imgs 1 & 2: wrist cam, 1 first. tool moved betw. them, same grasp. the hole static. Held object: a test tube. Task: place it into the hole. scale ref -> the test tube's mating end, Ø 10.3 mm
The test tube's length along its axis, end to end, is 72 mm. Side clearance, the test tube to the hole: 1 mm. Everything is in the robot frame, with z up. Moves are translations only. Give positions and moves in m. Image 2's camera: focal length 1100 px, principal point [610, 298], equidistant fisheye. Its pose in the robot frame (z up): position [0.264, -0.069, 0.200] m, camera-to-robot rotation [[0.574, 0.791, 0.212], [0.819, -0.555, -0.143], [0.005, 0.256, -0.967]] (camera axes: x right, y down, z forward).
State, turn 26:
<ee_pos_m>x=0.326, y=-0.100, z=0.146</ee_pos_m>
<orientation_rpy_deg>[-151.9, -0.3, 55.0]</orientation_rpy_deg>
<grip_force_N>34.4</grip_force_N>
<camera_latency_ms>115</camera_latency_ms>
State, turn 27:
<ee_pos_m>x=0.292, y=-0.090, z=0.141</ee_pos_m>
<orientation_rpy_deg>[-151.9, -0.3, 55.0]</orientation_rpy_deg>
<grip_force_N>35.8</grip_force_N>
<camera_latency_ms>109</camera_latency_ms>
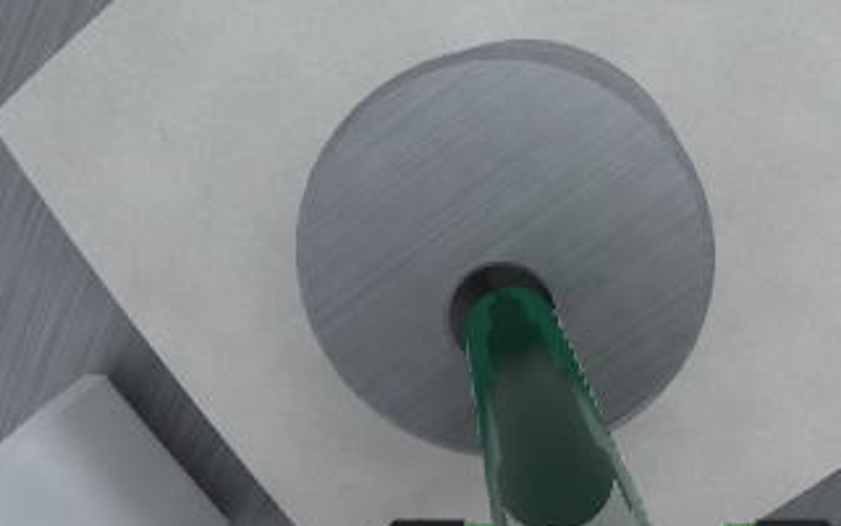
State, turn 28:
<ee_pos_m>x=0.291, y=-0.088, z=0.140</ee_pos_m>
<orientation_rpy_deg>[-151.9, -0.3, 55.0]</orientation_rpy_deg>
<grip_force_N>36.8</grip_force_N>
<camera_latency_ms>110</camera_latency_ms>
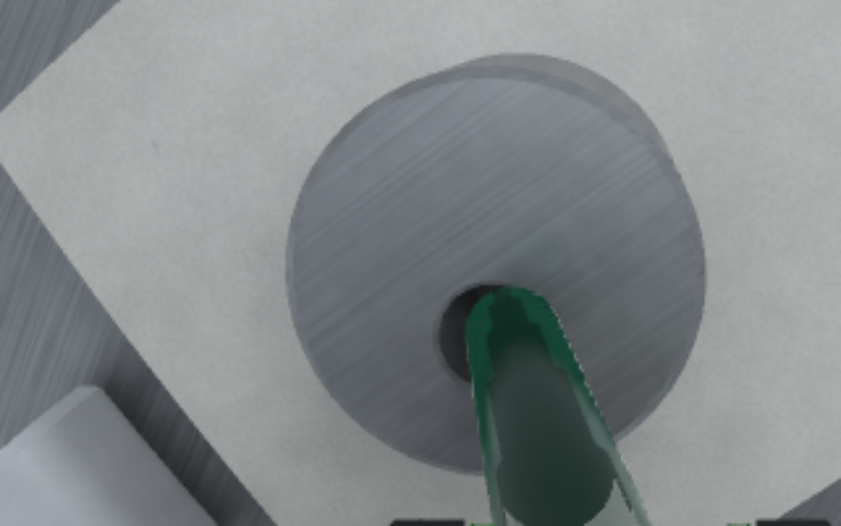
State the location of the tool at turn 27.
x=0.292, y=-0.090, z=0.141

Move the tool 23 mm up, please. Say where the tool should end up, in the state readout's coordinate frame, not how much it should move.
x=0.291, y=-0.088, z=0.163
